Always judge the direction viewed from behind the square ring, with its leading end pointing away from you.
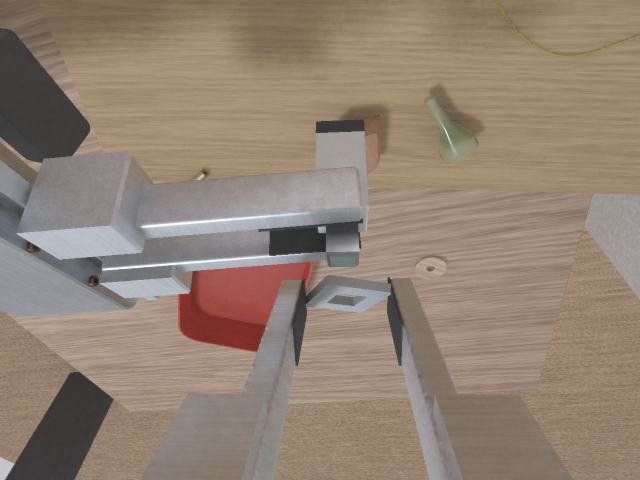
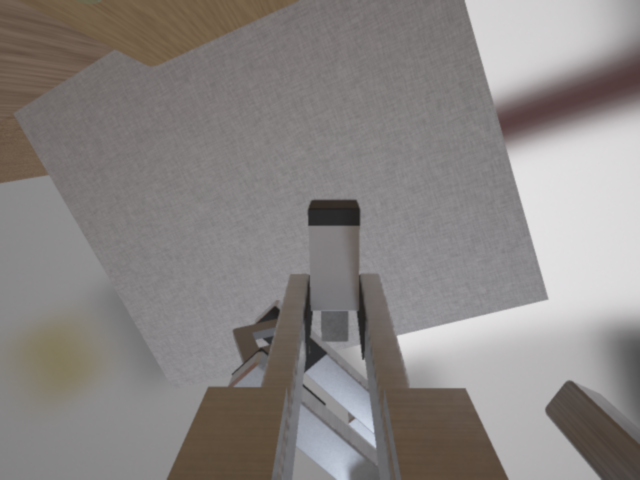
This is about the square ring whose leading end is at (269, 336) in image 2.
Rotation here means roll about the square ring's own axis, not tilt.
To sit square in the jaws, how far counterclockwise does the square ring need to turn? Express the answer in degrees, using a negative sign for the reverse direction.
25
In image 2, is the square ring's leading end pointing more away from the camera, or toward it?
Toward
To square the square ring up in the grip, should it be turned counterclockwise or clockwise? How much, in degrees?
Counterclockwise, 25°
